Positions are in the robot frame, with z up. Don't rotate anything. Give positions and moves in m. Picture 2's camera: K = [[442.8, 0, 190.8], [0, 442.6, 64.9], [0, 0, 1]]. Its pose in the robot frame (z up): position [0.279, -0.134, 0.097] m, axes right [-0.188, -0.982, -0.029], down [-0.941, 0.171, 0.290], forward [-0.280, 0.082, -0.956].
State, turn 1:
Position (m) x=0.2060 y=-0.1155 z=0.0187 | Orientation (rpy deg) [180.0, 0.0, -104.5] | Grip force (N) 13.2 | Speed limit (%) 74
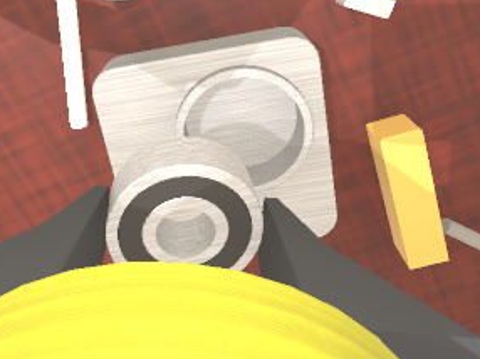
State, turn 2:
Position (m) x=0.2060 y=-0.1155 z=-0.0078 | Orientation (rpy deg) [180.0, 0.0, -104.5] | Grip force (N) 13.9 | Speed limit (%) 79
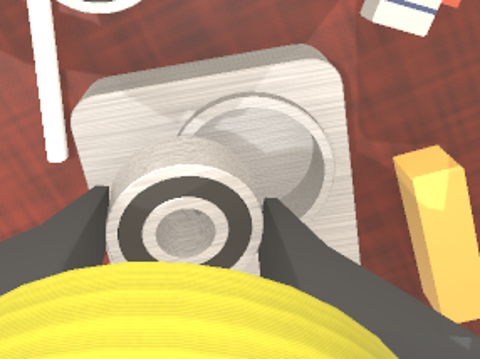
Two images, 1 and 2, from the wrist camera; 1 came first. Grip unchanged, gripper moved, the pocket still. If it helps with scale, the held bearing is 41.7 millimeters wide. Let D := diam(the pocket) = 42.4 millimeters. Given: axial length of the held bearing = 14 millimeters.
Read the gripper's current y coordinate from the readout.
-0.1155 m

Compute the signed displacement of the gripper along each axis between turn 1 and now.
x=0.0000 y=0.0000 z=-0.0265

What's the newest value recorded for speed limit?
79%

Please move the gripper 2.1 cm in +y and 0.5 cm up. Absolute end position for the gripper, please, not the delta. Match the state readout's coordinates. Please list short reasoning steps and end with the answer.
Now at x=0.2060 y=-0.1155 z=-0.0078
Move by x=0.0000 y=0.0210 z=0.0050
x: 0.2060 + 0.0000 = 0.2060
y: -0.1155 + 0.0210 = -0.0945
z: -0.0078 + 0.0050 = -0.0028
Answer: x=0.2060 y=-0.0945 z=-0.0028
